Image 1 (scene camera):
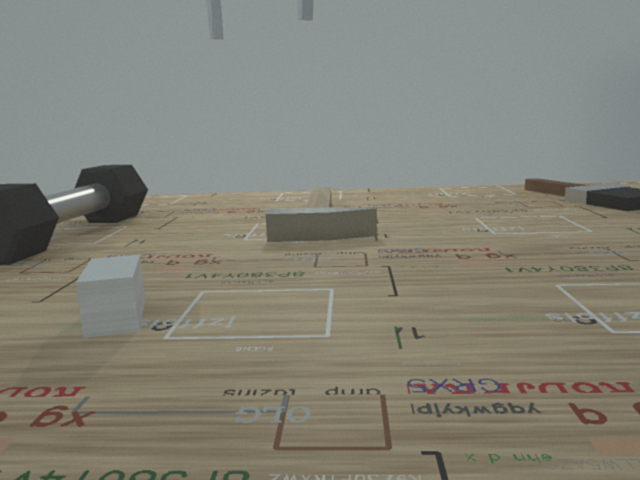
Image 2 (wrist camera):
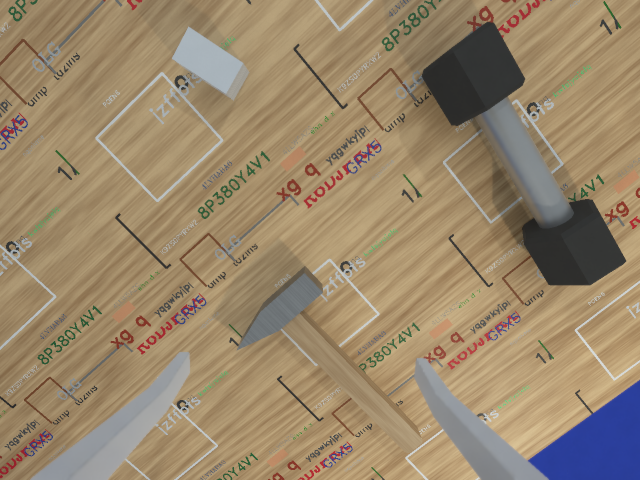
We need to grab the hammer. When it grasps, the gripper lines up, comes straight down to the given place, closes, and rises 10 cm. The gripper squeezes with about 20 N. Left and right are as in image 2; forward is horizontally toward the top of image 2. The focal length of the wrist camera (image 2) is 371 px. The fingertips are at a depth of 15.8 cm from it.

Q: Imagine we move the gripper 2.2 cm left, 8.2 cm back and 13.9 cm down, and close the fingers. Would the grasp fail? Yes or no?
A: Yes
